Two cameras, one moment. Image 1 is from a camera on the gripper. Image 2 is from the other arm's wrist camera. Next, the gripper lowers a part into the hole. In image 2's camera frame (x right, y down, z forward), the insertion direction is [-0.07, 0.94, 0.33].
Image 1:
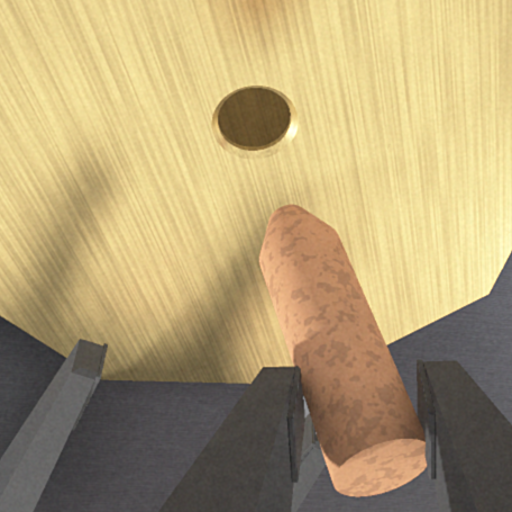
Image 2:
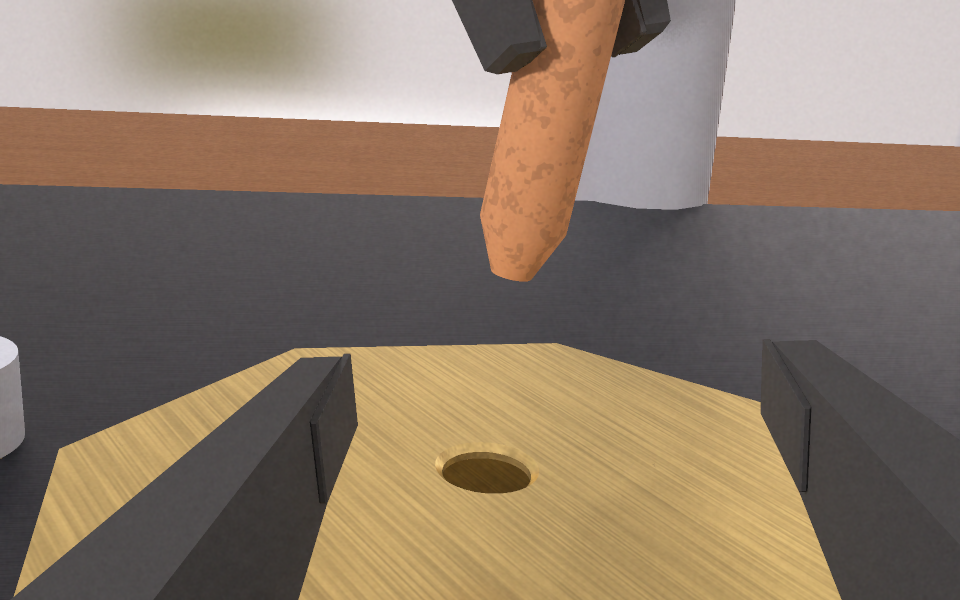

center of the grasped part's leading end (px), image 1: [287, 219]
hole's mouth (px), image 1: [255, 123]
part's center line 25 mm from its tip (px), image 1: [322, 311]
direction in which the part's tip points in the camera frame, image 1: [-0.26, -0.74, 0.62]
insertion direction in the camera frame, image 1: [-0.12, -0.75, 0.65]
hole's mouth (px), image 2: [487, 466]
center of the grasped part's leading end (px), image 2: [511, 274]
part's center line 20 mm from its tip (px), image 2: [536, 169]
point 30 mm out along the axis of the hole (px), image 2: [499, 322]
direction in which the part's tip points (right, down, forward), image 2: [-0.21, 0.93, 0.29]
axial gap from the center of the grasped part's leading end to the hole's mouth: 37.9 mm
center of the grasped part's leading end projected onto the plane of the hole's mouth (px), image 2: [495, 456]
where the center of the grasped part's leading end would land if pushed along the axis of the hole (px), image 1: [268, 110]

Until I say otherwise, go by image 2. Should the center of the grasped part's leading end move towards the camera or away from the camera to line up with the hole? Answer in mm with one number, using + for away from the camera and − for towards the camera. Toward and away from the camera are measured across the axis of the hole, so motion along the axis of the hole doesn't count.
-4.6

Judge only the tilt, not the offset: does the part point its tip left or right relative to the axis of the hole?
left

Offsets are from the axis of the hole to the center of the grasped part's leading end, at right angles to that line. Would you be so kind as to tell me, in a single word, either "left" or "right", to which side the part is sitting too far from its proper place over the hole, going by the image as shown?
right

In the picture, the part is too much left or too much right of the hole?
Too much right

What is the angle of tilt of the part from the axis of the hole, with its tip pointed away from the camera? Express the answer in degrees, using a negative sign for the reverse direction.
-2.5

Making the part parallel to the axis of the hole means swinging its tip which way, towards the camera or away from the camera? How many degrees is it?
2.5 degrees away

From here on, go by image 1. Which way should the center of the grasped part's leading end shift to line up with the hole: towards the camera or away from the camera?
away

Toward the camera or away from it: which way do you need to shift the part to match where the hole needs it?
Away
